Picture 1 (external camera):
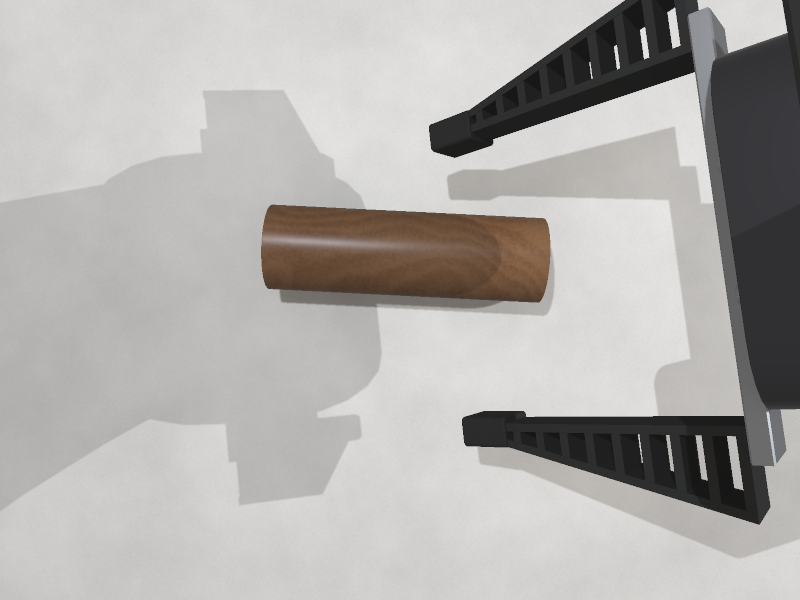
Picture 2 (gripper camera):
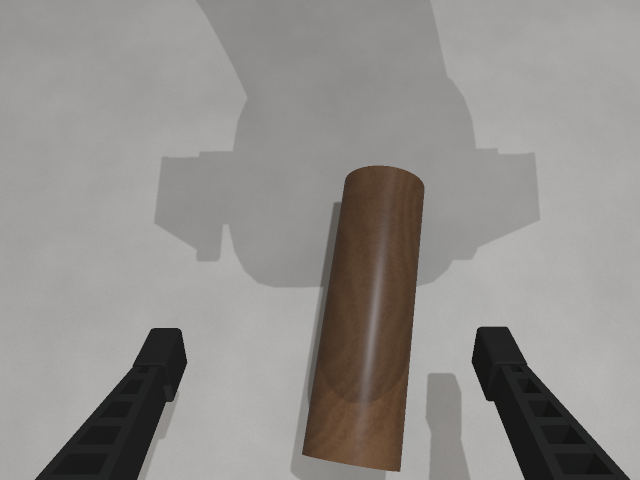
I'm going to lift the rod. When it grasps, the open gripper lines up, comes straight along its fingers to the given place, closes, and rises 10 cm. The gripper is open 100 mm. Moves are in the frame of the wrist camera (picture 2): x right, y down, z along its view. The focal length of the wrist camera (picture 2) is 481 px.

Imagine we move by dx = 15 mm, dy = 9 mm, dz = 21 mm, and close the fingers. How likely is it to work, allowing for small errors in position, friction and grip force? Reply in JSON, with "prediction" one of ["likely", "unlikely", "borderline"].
{"prediction": "likely"}

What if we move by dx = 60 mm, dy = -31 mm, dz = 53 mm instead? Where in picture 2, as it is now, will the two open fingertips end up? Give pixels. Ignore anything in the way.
(348, 254) and (569, 252)

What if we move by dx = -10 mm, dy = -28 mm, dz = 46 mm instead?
(191, 261) and (418, 259)
